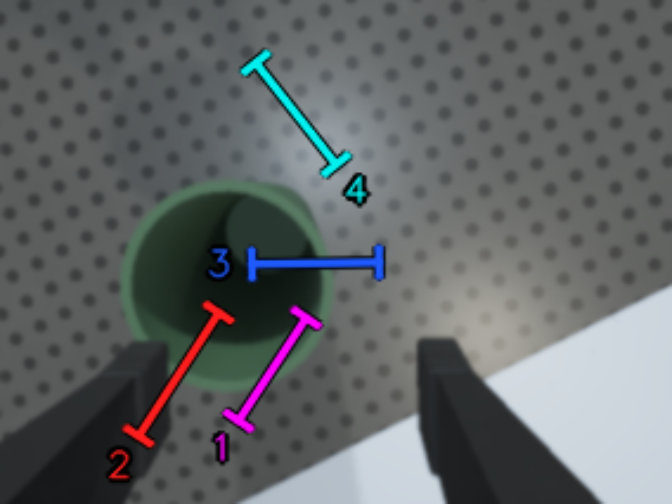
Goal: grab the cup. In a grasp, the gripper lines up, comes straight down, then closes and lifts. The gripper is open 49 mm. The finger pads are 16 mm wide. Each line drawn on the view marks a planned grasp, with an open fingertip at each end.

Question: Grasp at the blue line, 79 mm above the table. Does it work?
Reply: Yes.
